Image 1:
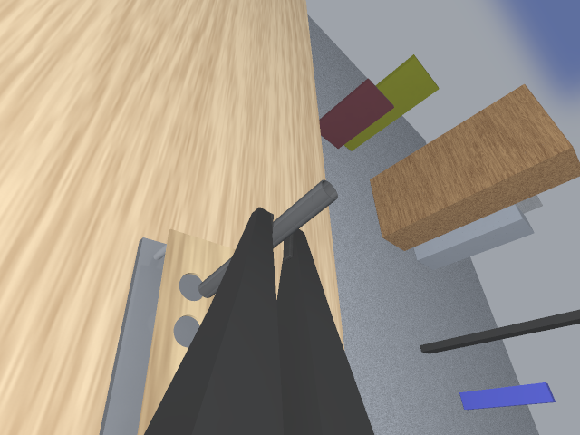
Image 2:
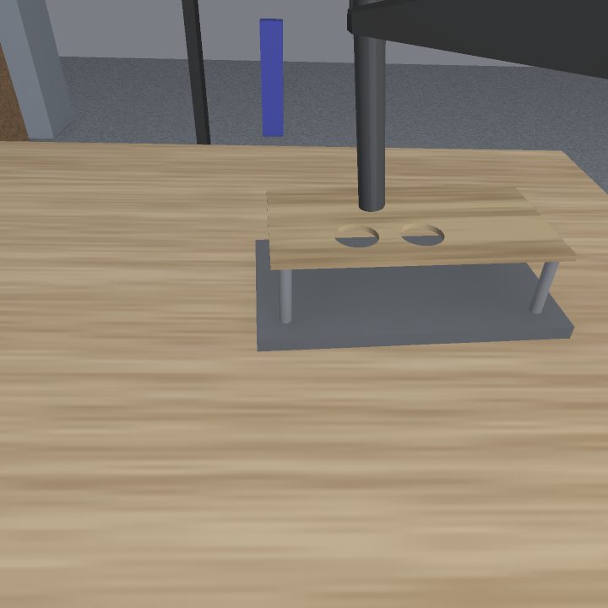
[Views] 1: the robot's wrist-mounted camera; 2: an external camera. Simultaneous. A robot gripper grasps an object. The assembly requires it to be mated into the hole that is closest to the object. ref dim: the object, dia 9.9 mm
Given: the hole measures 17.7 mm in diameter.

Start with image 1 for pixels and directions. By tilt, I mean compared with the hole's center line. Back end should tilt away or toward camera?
toward

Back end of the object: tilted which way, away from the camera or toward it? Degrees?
Away from the camera, 3.1°

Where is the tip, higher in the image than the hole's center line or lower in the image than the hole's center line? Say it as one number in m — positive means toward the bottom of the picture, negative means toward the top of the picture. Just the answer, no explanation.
0.0057

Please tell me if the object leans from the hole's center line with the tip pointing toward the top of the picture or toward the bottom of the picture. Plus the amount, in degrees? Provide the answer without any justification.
5.6 deg down

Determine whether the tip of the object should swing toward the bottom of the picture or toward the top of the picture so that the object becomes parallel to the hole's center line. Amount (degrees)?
5.6 deg up
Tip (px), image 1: (206, 289)
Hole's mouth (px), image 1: (193, 286)
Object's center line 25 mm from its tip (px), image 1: (230, 270)
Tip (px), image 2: (371, 205)
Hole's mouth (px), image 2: (356, 235)
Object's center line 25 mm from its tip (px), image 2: (370, 142)
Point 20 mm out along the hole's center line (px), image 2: (360, 188)
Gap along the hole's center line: 0.0117 m
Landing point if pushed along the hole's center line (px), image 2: (368, 232)
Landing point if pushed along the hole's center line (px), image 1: (196, 295)

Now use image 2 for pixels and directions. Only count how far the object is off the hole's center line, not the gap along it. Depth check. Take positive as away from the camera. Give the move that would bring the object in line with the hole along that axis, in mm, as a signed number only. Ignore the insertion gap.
-3.6

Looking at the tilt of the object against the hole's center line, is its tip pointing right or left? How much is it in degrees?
5.9 deg right
